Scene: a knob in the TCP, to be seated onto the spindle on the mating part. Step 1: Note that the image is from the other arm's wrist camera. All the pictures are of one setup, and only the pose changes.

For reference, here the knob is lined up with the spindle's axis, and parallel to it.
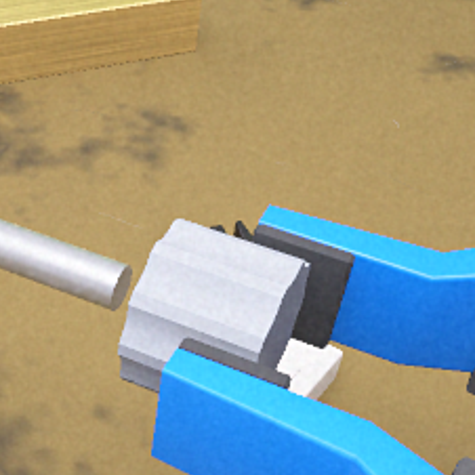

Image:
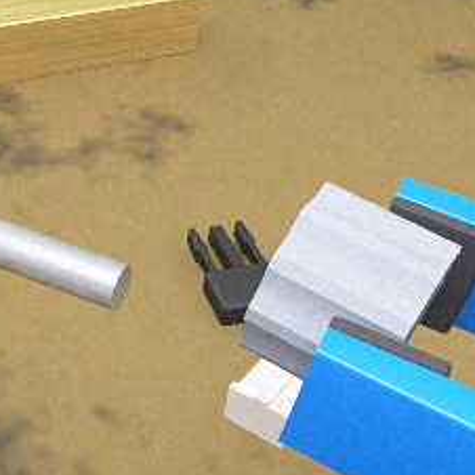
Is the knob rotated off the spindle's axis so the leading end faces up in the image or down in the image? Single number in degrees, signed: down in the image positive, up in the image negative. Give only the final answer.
-8

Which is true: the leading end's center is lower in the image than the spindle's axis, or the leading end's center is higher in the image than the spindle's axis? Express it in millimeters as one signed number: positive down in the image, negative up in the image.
-10.7

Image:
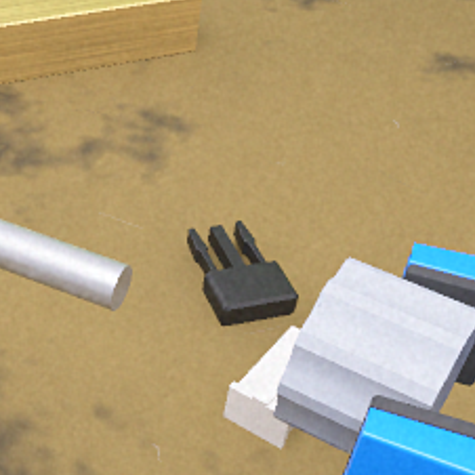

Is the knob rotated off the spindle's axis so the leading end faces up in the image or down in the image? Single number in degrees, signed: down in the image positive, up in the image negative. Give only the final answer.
-4

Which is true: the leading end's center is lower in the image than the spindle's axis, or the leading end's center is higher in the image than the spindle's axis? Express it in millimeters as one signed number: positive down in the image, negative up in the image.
-2.6

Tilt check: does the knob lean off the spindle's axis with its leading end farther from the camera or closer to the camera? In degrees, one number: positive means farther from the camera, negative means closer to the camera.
5

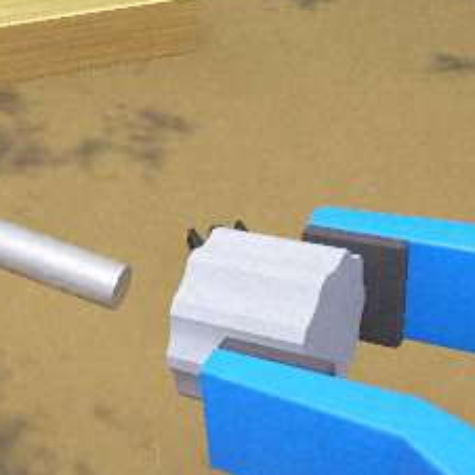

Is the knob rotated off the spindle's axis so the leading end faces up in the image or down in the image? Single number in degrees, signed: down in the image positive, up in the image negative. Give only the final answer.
7

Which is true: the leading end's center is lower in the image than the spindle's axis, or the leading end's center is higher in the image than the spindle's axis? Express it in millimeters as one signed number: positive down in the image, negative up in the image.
-0.9

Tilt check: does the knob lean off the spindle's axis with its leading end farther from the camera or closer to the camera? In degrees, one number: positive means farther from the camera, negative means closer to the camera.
12

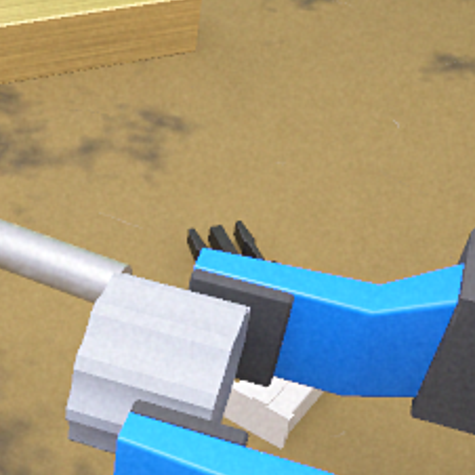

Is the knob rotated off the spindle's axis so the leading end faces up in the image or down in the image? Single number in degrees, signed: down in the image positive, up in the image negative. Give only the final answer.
5

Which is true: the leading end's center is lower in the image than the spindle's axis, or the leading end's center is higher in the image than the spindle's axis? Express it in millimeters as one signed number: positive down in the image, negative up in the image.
10.6

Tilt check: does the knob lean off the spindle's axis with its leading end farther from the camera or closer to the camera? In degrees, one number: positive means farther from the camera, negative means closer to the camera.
-5

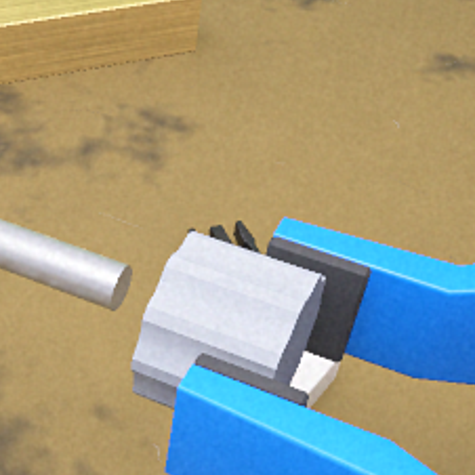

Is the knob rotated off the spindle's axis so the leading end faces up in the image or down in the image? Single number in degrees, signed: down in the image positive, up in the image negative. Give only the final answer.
0

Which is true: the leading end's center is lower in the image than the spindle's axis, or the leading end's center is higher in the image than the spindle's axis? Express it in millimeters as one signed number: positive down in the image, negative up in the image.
1.2

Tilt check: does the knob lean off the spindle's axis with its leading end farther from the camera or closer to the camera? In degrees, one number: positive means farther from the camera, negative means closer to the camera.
0

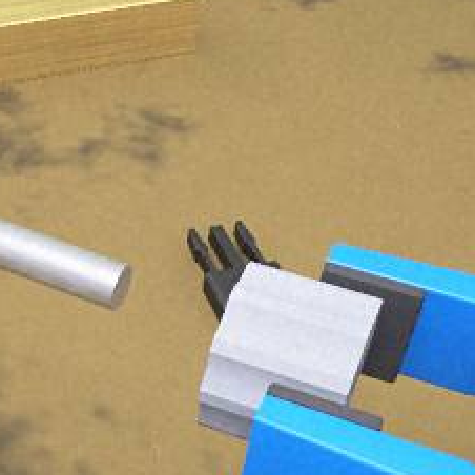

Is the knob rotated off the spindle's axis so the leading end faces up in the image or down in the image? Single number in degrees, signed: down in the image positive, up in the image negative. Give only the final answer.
3

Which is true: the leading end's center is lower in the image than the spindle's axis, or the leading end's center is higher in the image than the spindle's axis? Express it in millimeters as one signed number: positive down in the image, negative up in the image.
2.3

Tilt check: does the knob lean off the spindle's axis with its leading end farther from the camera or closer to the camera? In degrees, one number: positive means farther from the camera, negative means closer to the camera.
-1
